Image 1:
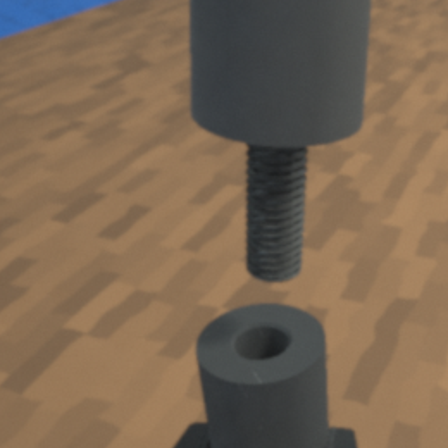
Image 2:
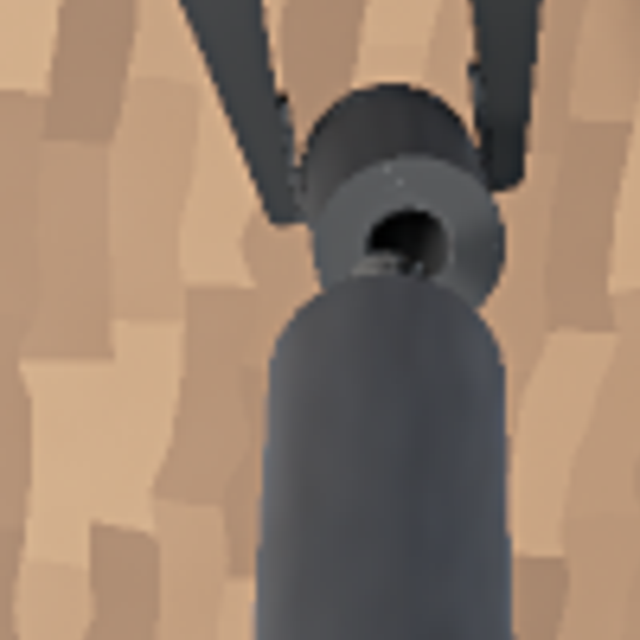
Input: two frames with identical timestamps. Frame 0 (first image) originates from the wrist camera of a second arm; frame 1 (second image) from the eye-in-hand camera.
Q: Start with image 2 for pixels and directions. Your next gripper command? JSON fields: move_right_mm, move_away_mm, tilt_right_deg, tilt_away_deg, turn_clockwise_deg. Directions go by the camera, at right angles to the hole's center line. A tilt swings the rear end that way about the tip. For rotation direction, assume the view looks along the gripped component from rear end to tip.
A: {"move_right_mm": 3.0, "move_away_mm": 2.0, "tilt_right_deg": 5, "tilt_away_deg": -1, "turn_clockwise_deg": 0}
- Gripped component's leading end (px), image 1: (273, 268)
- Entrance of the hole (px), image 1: (261, 340)
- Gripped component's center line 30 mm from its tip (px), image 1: (279, 54)
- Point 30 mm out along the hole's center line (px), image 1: (244, 160)
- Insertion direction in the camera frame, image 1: [0.00, 0.85, 0.53]
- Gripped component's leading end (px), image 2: (387, 287)
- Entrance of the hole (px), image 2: (409, 249)
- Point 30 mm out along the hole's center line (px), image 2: (438, 359)
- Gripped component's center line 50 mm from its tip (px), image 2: (384, 525)
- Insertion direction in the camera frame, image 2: [0.01, -0.38, 0.92]
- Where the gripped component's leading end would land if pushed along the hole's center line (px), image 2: (376, 238)
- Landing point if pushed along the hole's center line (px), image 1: (280, 348)
